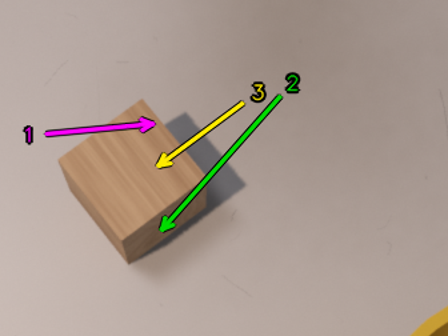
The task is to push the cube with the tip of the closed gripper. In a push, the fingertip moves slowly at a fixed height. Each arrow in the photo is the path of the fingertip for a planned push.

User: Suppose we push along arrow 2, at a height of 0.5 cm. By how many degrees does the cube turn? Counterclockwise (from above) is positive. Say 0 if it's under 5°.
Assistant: -30
